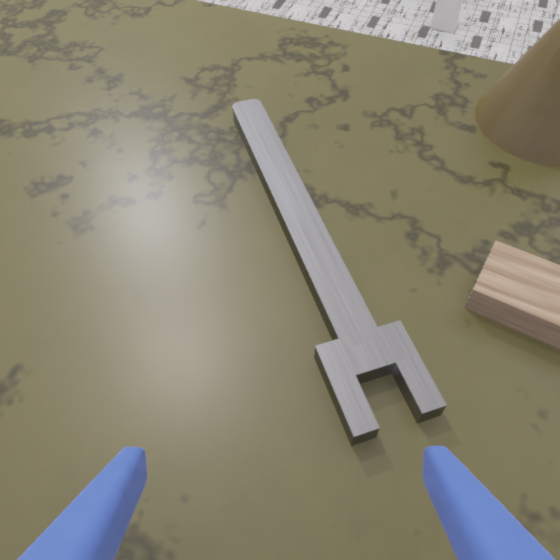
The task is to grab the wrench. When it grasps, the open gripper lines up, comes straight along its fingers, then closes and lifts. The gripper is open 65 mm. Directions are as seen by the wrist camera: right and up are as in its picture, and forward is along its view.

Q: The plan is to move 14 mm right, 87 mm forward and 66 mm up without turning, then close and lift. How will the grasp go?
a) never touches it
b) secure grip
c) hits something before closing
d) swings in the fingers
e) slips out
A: a

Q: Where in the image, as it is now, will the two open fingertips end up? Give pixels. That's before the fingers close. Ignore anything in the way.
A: (235, 224) and (398, 223)

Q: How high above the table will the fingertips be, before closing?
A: 14 mm

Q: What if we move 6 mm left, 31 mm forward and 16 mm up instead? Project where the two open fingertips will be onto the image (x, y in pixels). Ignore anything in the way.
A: (153, 372) and (375, 371)

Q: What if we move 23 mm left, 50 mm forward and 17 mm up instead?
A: (116, 360) and (313, 359)
